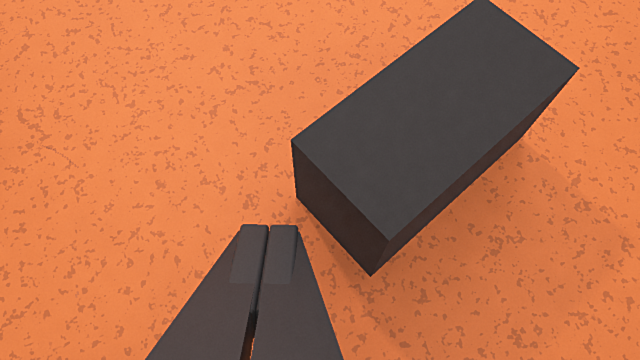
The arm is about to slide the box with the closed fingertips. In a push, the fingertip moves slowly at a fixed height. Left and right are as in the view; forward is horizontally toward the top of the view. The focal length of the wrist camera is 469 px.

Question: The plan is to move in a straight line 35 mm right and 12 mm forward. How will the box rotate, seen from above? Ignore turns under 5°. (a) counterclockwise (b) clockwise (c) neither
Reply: a

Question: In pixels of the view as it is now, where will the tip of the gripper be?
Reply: (399, 194)

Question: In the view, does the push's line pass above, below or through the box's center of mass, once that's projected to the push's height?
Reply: Below it
